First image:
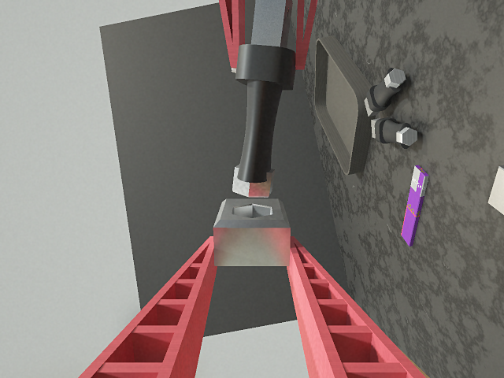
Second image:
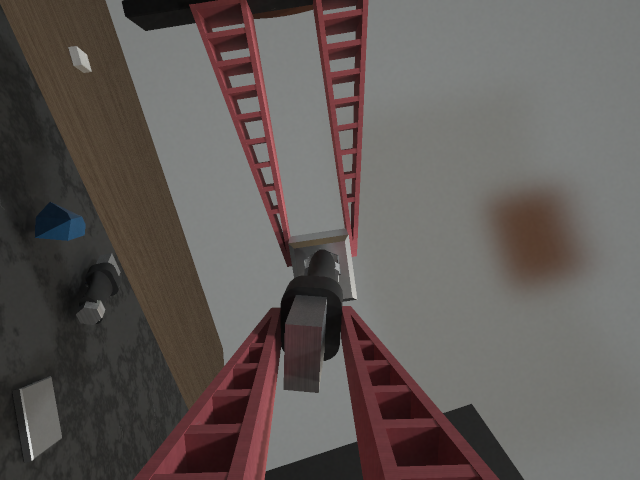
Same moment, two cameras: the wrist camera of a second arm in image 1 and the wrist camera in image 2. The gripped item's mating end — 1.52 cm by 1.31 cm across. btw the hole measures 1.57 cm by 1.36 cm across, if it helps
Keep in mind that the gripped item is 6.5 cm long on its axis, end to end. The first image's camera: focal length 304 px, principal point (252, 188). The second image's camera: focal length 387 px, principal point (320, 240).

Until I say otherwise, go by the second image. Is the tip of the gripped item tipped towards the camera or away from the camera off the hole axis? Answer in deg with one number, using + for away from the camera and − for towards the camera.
-1

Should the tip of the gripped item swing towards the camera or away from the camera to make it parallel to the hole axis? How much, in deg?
1° away

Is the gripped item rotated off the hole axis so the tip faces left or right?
Right

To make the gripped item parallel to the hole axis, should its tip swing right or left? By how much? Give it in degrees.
7° left

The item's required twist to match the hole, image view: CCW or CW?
CCW

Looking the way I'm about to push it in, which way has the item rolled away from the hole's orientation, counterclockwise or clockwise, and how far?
Clockwise, 11°.

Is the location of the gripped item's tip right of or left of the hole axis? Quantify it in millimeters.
0.0 mm
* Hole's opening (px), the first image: (252, 210)
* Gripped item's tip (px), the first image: (252, 192)
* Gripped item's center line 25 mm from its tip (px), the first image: (261, 121)
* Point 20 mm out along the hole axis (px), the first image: (252, 155)
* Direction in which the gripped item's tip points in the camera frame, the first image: [-0.12, 0.97, 0.23]
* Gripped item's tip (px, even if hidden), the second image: (323, 271)
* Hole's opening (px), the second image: (322, 267)
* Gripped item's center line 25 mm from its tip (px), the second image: (317, 295)
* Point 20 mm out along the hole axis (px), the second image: (324, 282)
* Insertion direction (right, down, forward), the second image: [-0.03, -0.21, 0.98]
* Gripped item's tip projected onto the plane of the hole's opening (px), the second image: (322, 267)
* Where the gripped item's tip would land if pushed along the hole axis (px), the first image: (252, 210)
